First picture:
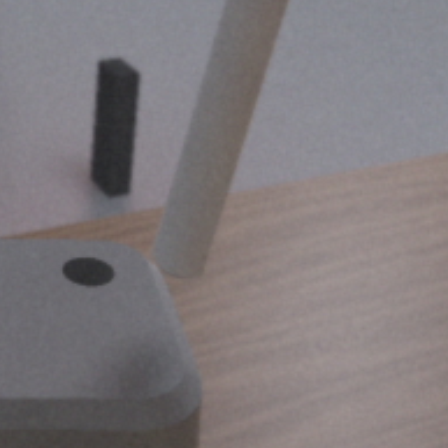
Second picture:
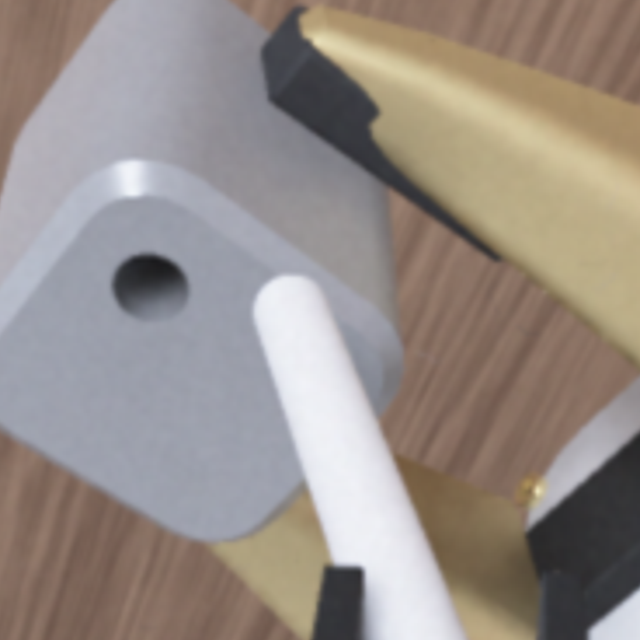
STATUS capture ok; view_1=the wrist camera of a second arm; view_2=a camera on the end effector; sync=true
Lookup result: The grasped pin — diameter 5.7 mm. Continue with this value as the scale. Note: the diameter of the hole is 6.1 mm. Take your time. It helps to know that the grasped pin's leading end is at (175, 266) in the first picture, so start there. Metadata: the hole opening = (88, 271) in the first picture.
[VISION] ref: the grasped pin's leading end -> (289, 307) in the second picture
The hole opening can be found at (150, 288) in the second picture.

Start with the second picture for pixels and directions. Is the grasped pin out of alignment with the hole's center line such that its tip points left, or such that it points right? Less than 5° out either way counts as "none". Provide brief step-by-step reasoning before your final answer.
Tip at (289, 307)
30 mm back along its center line: (363, 506)
If it were straight, that would be at (286, 557)
The difference has a component of 69.7 px right
At about 15.76 px/mm, that's 69.7 / 15.76 = 4.4 mm
Its back end leans asin(4.4 / 30) = 8° that way, so its tip points left
Answer: left
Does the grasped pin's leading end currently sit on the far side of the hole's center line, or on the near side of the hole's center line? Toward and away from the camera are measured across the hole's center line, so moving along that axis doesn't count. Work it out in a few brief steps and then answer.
The second picture: tip at (289, 307), hole at (150, 288)
The first picture: tip at (175, 266), hole at (88, 271)
Let g be the gap along the axis, d the offset away from the second picture's camera, and s the offset to the right in the second picture
s ≈ 10.9 mm
In the second picture it looks -0.4 mm out along the axis: 0.51 g + 0.86 d - 0.07 s = -0.4
In the first picture it looks 1.2 mm out along the axis: 0.85 g - 0.35 d - 0.39 s = 1.2
Solving: g = 5.3 mm, d = -2.7 mm
Answer: near side
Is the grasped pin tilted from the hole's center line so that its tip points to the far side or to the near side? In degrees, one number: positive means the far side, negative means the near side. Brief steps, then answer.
Tip at (289, 307)
30 mm back along its center line: (363, 506)
If it were straight, that would be at (286, 557)
The difference has a component of 51.7 px to the near side
At about 12.49 px/mm, that's 51.7 / 12.49 = 4.1 mm
Its back end leans asin(4.1 / 30) = 8° that way, so its tip points to the far side
Answer: 8
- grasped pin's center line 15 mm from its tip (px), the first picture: (213, 142)
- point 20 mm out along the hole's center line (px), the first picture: (94, 111)
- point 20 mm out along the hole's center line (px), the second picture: (132, 436)
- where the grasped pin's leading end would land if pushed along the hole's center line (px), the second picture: (289, 271)
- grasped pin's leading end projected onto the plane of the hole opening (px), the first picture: (172, 311)
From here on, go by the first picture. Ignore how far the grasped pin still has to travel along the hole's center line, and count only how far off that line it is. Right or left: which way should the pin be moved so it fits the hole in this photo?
left
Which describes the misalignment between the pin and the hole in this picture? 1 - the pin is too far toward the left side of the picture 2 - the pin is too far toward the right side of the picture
2
